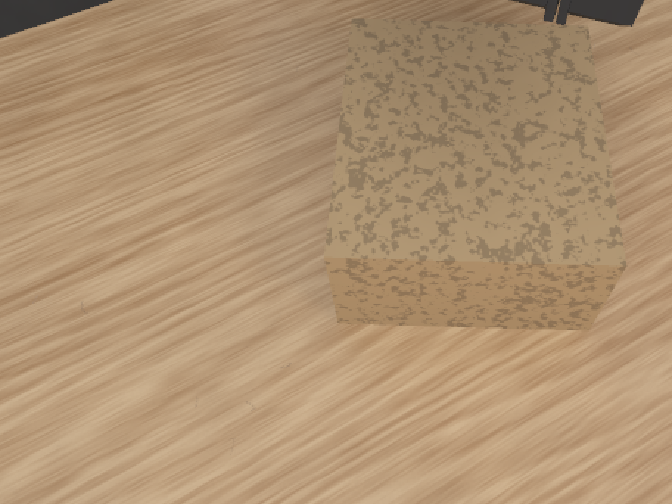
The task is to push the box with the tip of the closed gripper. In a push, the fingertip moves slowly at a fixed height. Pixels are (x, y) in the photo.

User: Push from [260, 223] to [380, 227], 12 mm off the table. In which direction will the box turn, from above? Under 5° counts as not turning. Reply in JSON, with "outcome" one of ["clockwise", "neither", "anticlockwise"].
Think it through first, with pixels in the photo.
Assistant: In the photo, it goes mostly right.
The center of mass is at [467, 170]. Projected to the push's height, it's at [464, 188].
The push's line passes below the center of mass.
Pushing right, below the center of mass, turns it counterclockwise.
Answer: {"outcome": "anticlockwise"}
